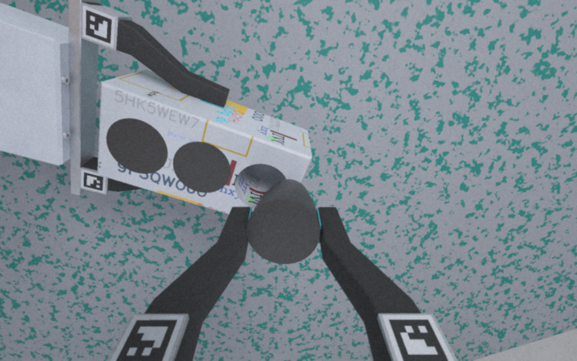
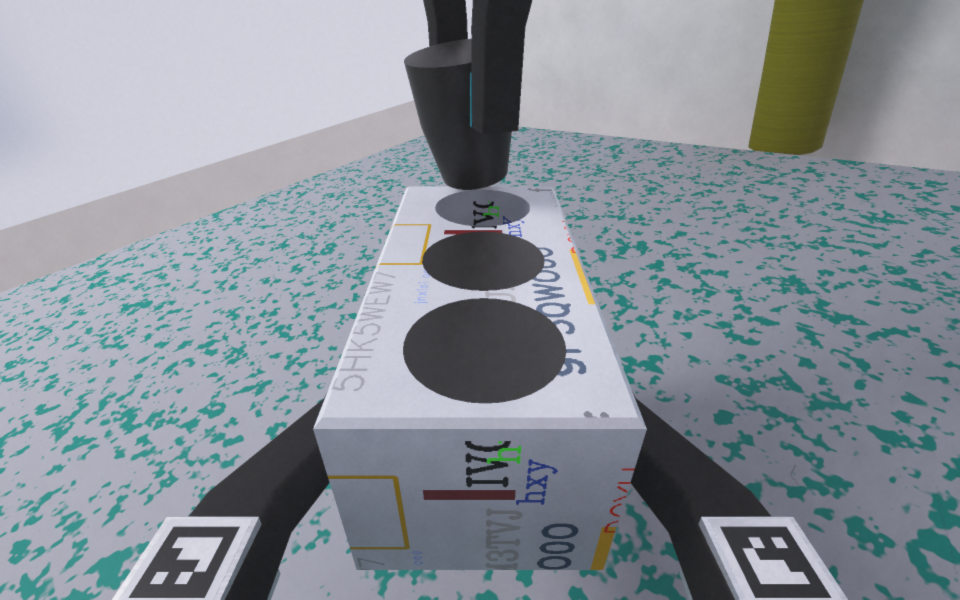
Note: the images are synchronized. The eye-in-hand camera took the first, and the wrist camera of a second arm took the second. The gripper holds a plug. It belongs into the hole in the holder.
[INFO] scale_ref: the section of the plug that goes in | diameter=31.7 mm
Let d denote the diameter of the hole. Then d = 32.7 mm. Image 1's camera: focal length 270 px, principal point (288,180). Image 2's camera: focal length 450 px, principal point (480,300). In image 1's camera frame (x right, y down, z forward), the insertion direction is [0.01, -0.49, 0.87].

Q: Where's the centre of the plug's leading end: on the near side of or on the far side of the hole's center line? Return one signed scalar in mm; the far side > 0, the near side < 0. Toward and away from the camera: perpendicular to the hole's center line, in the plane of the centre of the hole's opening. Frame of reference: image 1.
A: 1.8
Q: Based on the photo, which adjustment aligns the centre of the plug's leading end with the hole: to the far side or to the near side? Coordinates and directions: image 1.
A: near side
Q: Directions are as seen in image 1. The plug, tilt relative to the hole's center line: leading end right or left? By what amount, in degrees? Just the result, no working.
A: right, 5°
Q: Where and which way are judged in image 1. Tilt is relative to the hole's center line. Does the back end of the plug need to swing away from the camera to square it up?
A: Yes
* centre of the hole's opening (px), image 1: (261,187)
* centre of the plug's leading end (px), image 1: (288,197)
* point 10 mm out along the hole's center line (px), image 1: (260,196)
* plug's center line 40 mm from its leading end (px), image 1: (283,232)
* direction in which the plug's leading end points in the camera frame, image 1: [0.07, -0.33, 0.94]
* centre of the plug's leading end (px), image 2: (475,174)
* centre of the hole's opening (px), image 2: (482,206)
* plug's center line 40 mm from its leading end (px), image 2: (457,54)
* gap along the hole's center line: 5.7 mm
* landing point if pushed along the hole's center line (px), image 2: (475,189)
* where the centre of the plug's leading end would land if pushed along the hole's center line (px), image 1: (288,192)
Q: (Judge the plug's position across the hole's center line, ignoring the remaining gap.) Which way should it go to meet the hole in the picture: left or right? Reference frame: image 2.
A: Right
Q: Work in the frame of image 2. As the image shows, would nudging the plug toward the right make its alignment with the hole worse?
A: No
